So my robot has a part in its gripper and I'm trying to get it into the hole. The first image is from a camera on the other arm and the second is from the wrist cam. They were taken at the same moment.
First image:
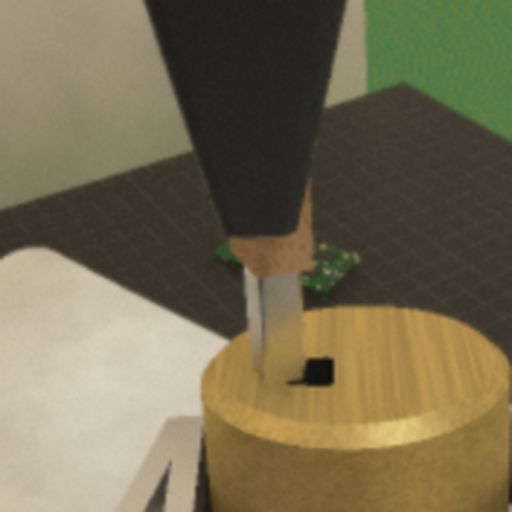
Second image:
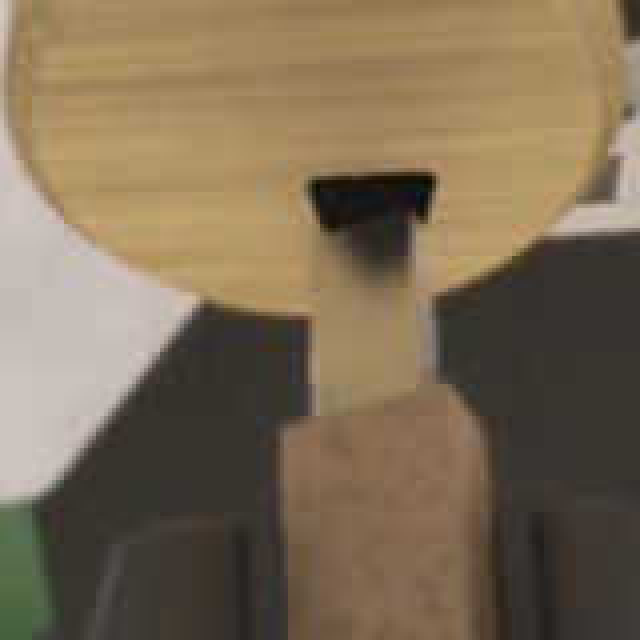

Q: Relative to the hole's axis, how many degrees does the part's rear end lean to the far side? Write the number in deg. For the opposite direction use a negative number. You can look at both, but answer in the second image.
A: 0

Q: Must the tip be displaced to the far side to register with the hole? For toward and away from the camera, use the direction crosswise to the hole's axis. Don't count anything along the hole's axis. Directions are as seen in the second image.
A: no

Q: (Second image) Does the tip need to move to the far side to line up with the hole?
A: no

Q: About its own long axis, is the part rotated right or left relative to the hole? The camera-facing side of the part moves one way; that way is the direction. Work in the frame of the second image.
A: left

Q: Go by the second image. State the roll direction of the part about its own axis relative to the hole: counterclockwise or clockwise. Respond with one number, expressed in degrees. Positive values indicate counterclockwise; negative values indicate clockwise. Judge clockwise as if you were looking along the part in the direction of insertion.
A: +22
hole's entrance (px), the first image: [309, 371]
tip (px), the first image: [277, 371]
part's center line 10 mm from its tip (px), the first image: [272, 286]
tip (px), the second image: [372, 243]
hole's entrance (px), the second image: [372, 203]
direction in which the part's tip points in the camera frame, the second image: [-0.04, -0.87, 0.50]
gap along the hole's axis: 0.2 mm
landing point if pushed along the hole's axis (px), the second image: [372, 241]
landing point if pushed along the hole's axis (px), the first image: [277, 372]
